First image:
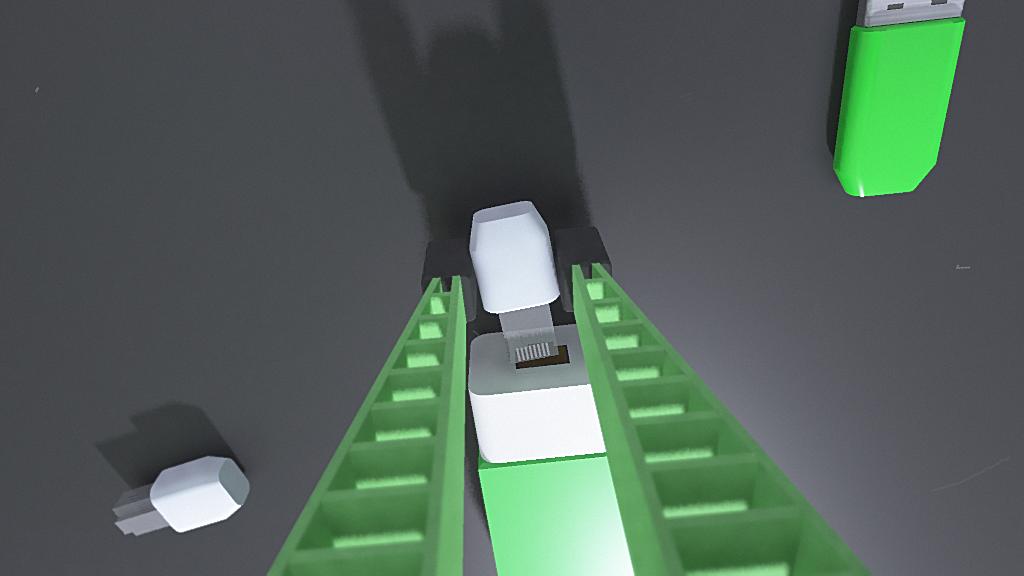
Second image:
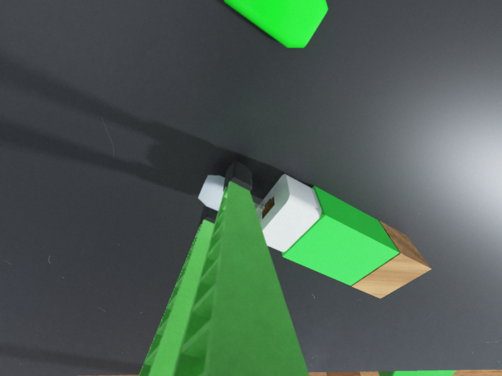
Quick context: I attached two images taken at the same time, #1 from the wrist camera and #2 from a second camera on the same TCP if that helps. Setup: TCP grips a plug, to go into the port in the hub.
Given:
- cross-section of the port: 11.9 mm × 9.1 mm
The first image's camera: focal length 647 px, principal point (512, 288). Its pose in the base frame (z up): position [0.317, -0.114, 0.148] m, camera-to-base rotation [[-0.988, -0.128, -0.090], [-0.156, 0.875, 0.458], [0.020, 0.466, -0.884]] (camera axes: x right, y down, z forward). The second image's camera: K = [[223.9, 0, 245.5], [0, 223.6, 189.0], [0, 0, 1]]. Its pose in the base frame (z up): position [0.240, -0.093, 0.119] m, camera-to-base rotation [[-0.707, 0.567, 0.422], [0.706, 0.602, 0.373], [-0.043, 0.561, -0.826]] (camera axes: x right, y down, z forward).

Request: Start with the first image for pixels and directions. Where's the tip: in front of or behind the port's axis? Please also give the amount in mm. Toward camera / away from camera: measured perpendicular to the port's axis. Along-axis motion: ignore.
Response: in front, 3.9 mm
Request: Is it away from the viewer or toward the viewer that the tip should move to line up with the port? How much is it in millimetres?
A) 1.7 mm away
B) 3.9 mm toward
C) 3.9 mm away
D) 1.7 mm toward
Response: C
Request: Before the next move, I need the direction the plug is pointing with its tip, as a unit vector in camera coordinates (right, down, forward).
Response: [0.20, 0.89, 0.41]
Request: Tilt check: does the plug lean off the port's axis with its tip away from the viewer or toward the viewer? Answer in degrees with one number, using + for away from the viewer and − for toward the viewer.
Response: -3
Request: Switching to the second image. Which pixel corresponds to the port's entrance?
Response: (268, 207)
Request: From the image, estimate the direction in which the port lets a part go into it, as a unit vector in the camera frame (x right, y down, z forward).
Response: [0.87, 0.43, 0.25]
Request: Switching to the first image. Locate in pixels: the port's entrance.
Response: (541, 356)
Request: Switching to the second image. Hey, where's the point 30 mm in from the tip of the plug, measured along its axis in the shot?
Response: (212, 190)
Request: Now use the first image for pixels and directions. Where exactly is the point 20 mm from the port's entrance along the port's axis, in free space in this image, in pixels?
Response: (533, 285)
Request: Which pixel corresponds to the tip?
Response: (533, 352)
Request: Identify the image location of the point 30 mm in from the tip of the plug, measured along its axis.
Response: (508, 237)
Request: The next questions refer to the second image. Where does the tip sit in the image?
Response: (260, 211)
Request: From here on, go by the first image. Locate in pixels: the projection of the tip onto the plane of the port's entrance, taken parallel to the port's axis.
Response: (535, 366)
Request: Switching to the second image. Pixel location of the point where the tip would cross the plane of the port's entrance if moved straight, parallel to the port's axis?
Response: (266, 214)
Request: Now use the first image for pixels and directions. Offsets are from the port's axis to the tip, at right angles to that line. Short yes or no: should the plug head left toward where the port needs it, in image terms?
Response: No
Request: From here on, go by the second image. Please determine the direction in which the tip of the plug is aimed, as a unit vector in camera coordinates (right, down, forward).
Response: [0.90, 0.40, 0.15]
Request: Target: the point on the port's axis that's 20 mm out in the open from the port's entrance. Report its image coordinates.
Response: (238, 193)
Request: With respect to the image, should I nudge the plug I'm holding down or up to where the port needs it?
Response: up
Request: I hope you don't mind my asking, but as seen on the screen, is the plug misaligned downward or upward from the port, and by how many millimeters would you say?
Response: Downward, 3.6 mm
